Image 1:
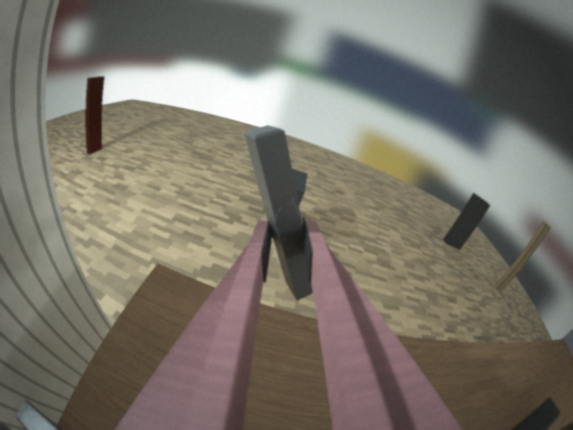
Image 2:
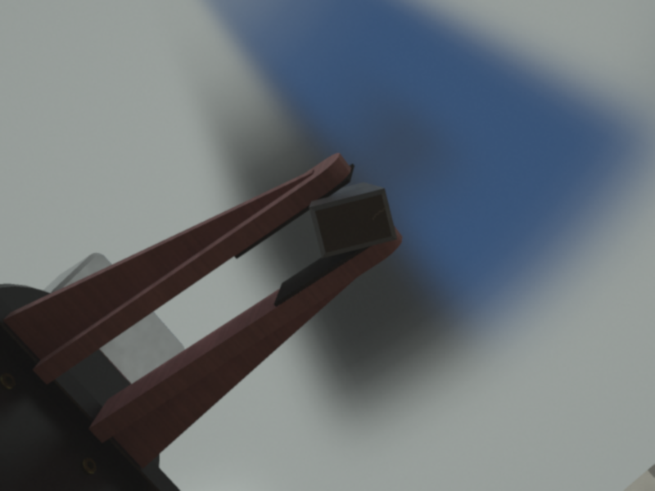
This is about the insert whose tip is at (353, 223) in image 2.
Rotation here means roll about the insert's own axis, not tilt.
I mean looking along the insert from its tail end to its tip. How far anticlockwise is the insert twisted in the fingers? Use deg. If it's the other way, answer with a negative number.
23
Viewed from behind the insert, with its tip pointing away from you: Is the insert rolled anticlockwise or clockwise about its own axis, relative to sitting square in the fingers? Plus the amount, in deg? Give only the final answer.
23° anticlockwise
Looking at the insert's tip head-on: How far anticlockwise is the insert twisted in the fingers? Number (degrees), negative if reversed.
-23
